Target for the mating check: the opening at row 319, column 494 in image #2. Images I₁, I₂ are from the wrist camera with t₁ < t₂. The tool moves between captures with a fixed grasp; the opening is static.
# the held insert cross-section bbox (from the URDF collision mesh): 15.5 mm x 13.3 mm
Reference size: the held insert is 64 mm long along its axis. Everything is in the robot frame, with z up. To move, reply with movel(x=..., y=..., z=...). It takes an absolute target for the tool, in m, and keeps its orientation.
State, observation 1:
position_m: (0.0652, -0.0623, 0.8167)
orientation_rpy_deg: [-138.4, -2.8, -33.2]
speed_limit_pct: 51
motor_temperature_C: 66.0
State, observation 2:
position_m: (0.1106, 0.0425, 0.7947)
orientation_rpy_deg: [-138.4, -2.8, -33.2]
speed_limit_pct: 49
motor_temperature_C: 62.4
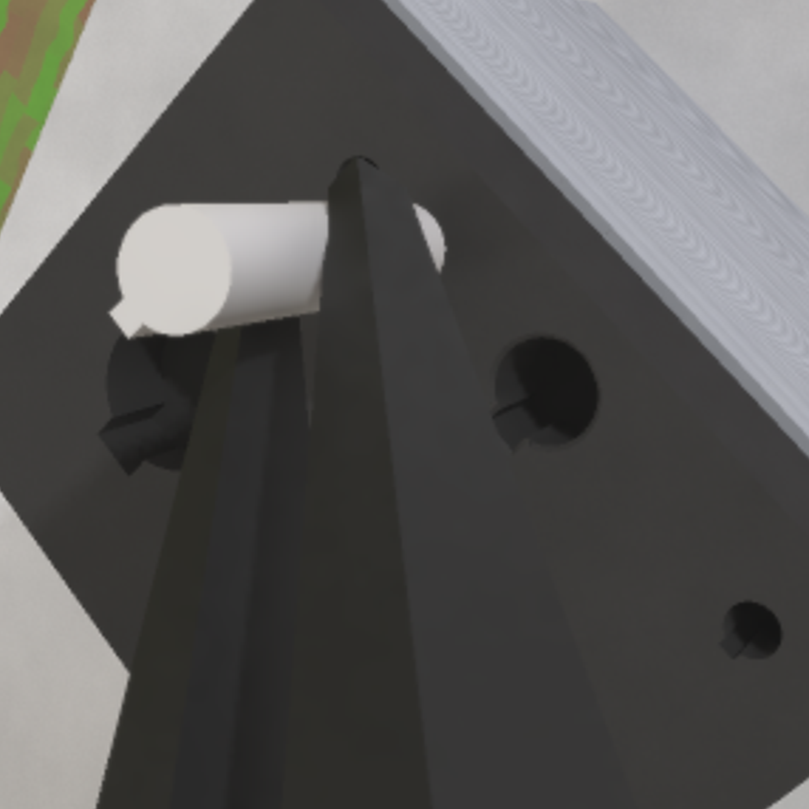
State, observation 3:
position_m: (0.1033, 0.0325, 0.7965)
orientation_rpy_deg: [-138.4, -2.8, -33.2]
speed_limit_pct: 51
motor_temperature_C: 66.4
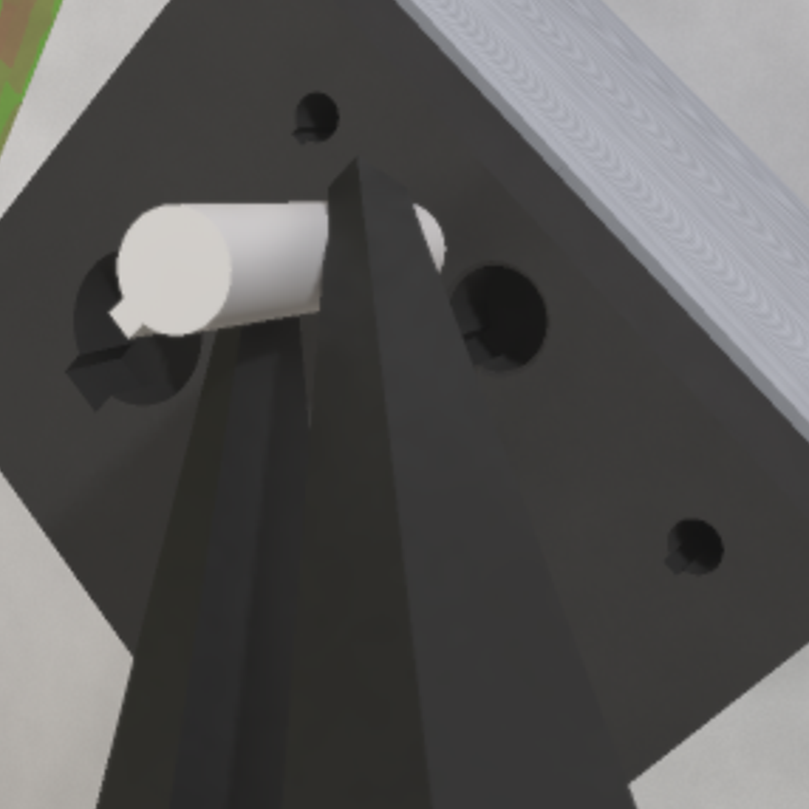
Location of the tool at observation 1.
(0.0652, -0.0623, 0.8167)
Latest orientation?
[-138.4, -2.8, -33.2]
